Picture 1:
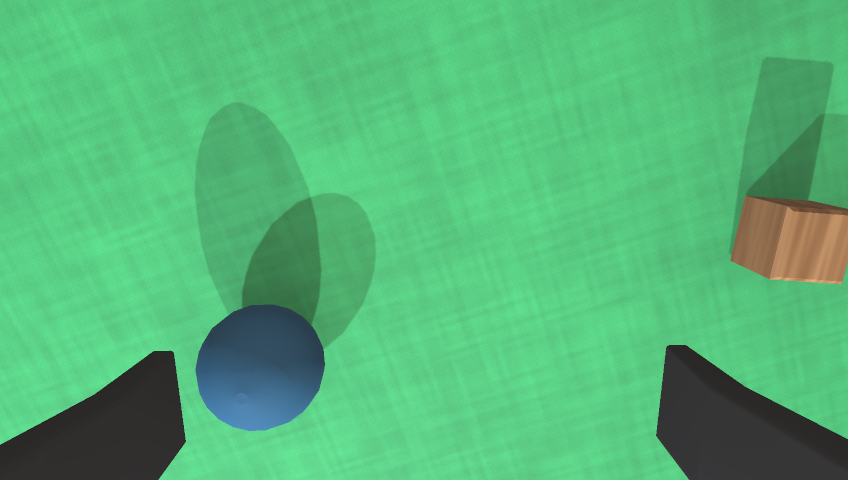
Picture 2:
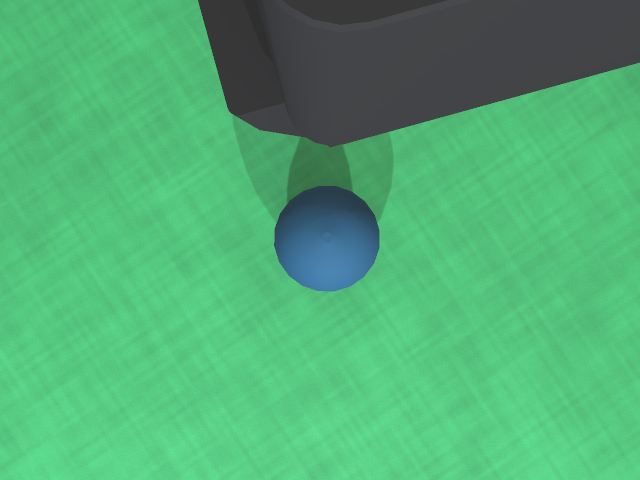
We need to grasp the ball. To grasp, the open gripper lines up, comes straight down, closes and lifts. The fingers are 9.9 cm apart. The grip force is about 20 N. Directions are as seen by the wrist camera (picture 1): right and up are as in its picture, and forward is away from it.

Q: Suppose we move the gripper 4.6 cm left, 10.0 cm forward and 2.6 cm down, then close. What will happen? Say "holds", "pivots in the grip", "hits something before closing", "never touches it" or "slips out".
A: holds

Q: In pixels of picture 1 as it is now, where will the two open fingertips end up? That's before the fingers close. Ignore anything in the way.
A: (184, 385) and (431, 382)

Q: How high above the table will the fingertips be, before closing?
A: 1.7 cm

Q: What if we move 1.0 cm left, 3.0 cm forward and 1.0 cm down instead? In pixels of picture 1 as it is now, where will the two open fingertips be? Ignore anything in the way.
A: (198, 400) and (572, 395)

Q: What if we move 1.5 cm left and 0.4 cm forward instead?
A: (118, 392) and (581, 386)

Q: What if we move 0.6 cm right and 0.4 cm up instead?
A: (211, 380) and (691, 375)

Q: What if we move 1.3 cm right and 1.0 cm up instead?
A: (243, 349) and (724, 344)

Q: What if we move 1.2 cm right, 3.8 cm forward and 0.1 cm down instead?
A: (287, 359) and (641, 355)
